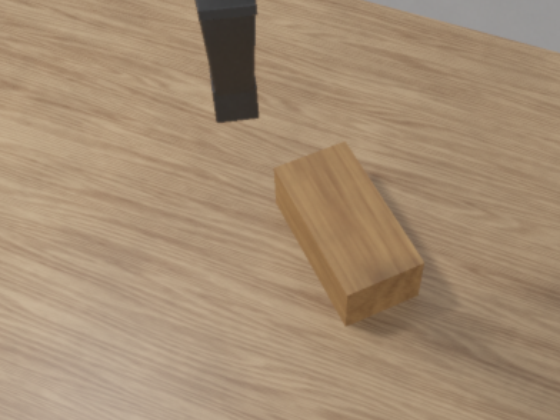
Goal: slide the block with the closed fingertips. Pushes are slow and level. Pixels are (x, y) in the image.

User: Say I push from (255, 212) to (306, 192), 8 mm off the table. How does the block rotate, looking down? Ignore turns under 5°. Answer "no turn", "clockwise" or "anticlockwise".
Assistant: clockwise
